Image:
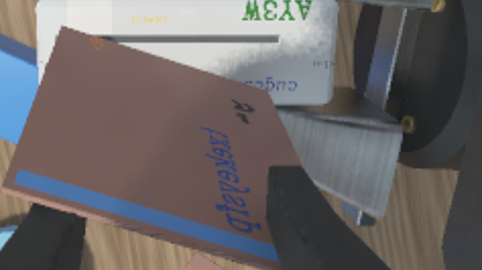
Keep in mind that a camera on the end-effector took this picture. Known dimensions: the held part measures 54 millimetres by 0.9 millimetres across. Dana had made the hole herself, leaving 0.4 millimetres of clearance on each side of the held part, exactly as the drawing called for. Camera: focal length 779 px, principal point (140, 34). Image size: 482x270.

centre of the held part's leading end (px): (165, 59)
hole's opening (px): (167, 39)
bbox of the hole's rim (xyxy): [58, 36, 277, 42]
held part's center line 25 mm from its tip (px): (168, 95)
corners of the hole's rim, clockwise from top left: (58, 36), (277, 36), (276, 42), (58, 42)
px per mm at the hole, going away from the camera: 3.9
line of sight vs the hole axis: 16°
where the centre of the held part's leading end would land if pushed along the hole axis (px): (165, 59)
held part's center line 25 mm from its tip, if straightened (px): (168, 95)
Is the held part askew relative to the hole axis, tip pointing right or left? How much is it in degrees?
0°
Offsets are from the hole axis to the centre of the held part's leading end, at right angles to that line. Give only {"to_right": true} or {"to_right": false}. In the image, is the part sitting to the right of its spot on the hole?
{"to_right": false}
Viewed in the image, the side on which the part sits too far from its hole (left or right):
Left
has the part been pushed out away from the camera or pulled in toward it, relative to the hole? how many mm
pushed out away from the camera, 5.1 mm
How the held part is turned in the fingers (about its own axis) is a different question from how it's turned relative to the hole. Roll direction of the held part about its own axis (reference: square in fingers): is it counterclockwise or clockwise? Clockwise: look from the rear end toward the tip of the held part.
clockwise
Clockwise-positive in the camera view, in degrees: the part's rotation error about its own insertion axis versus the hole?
18°
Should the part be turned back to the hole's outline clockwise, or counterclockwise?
counterclockwise
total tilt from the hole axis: 0°
